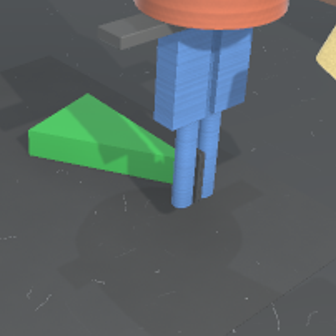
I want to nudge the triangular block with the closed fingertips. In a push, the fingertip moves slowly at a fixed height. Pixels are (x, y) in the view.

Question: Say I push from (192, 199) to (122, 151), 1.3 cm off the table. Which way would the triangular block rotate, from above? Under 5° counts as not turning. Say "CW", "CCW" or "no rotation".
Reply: CCW
